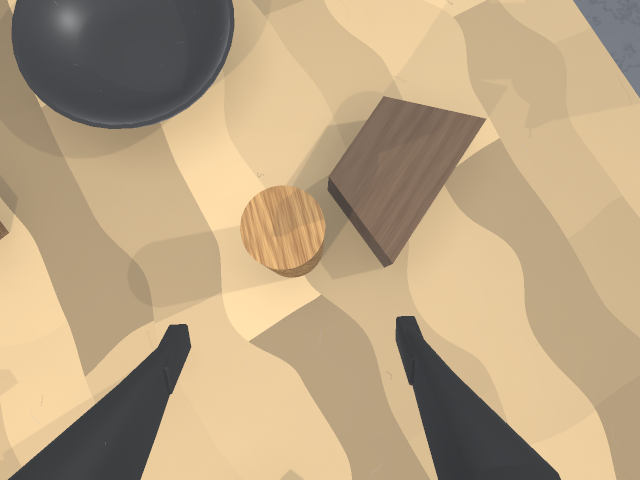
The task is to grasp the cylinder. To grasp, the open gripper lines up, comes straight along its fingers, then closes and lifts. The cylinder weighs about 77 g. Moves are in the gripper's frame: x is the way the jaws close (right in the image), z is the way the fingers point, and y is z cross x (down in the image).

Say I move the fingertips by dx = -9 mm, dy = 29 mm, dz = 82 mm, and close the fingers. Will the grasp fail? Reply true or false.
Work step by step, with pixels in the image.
Open fingertips: (217, 296) and (353, 291)
Their height above the table: 50 mm
Way in: clear.
Between the pads: nothing. They close 10 mm to the side of it.
Answer: true

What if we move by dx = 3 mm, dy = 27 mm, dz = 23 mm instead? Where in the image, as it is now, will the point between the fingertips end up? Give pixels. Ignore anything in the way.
(304, 352)

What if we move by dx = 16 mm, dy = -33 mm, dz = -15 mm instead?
(335, 271)
